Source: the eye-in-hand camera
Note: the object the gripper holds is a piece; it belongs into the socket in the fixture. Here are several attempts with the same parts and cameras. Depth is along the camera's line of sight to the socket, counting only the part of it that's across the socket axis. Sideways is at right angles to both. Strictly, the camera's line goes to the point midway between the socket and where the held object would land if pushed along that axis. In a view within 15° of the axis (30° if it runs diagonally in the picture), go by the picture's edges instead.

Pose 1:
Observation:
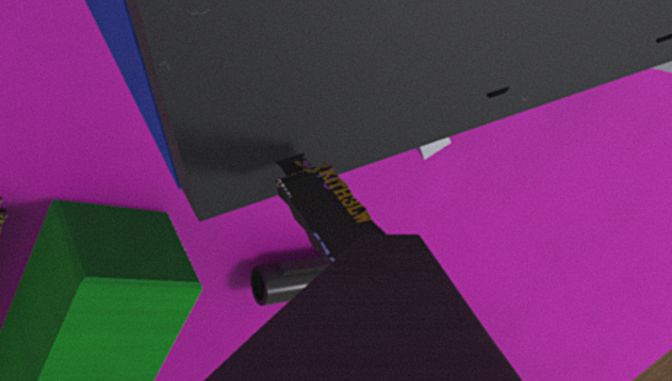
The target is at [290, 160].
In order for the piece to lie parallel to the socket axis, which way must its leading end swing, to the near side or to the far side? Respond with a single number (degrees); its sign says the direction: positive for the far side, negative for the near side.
0
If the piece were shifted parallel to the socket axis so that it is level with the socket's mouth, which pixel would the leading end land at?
[290, 160]

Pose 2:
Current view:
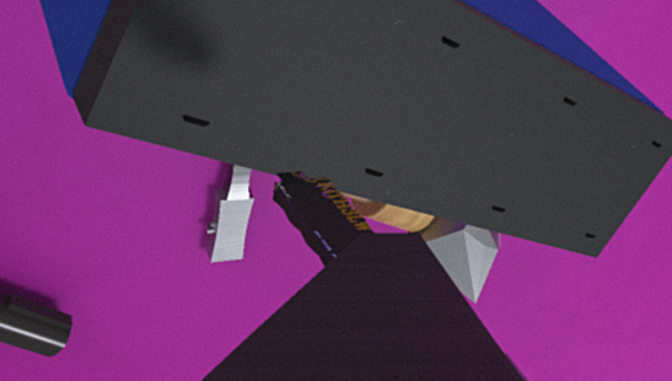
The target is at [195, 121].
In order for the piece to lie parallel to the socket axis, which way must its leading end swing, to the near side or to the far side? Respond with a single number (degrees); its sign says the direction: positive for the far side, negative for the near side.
-2
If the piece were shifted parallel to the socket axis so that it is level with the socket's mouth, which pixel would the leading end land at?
[249, 118]

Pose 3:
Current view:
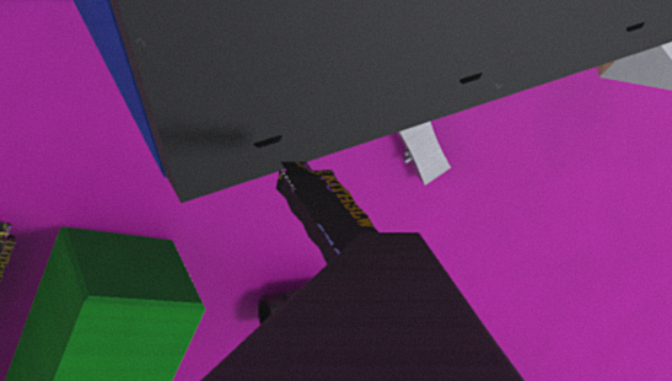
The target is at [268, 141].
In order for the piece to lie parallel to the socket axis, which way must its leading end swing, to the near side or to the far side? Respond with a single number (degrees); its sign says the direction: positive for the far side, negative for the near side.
5
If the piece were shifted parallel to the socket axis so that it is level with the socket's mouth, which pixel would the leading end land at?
[274, 141]

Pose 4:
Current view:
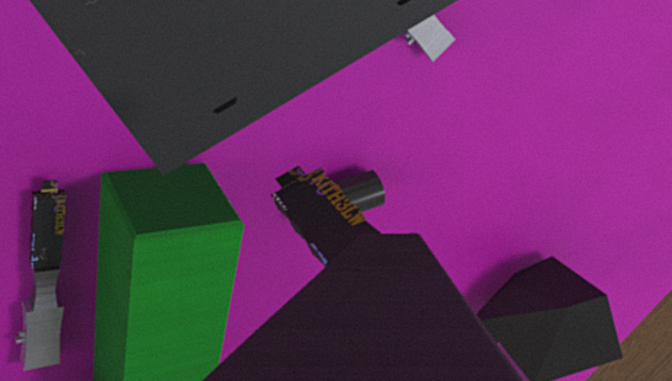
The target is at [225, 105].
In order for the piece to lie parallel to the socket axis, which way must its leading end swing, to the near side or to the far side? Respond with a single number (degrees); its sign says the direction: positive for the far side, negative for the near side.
-1
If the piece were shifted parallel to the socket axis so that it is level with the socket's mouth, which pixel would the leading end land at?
[234, 101]

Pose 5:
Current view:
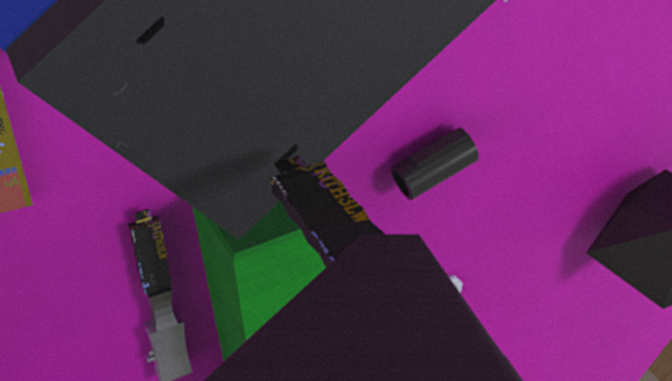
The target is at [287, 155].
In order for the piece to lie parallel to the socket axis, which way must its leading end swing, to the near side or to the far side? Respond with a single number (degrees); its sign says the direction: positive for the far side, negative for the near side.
2
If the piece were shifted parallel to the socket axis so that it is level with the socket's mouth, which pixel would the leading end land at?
[276, 148]

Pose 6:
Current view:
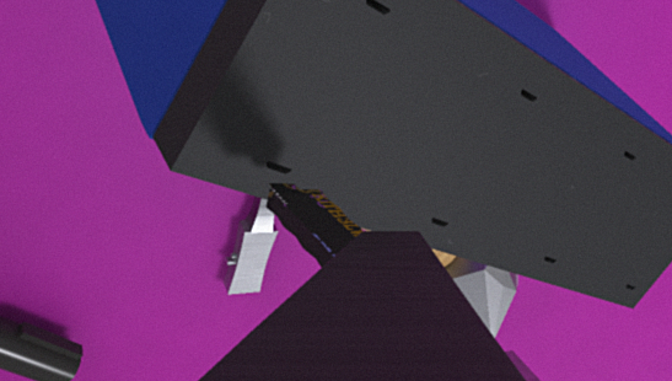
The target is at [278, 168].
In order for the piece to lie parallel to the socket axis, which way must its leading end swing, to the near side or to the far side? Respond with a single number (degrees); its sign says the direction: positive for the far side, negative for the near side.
-3
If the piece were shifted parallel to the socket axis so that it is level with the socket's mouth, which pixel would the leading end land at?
[273, 173]

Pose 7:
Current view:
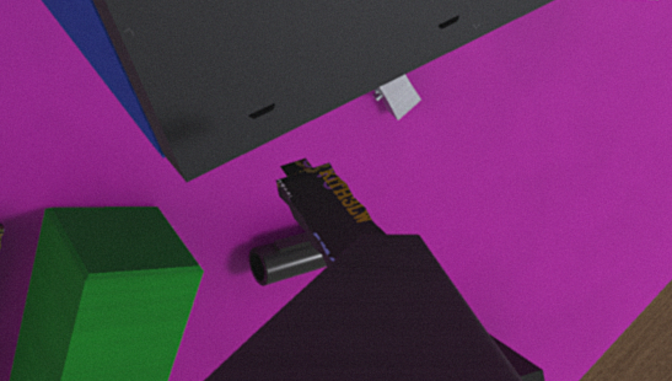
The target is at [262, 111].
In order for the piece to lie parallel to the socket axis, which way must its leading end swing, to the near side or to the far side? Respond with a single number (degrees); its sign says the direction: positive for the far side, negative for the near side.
-1
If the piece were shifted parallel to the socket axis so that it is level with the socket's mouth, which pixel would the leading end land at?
[256, 128]

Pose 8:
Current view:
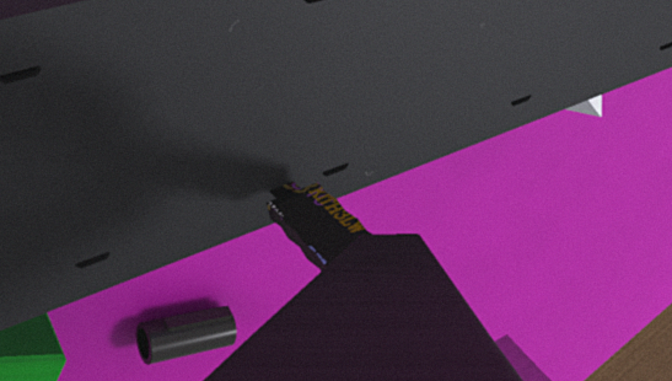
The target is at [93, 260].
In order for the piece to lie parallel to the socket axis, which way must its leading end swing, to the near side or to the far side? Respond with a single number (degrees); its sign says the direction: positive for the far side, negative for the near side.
-6
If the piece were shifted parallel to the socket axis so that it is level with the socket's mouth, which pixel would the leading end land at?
[281, 186]
